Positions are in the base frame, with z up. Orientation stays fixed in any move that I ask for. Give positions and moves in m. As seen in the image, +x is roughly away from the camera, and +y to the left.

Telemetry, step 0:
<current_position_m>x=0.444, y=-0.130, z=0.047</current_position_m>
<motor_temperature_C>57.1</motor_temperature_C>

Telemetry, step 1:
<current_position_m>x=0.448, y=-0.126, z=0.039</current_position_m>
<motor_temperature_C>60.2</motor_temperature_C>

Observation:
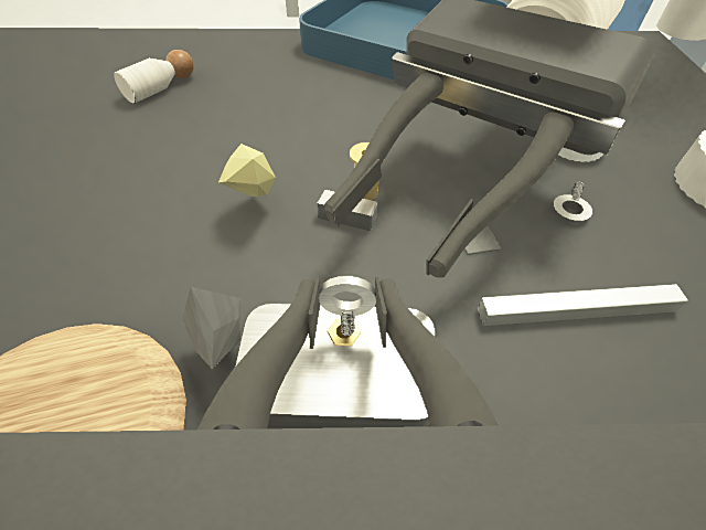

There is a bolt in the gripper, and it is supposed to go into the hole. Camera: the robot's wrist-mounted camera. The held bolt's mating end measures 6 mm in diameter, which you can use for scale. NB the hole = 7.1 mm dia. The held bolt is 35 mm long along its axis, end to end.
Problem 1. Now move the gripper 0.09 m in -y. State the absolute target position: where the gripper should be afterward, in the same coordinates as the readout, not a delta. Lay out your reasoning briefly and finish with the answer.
Now at x=0.448, y=-0.126, z=0.039
Move by x=0.000, y=-0.090, z=0.000
x: 0.448 + 0.000 = 0.448
y: -0.126 - 0.090 = -0.216
z: 0.039 + 0.000 = 0.039
Answer: x=0.448, y=-0.216, z=0.039
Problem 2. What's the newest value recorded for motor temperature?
60.2 C
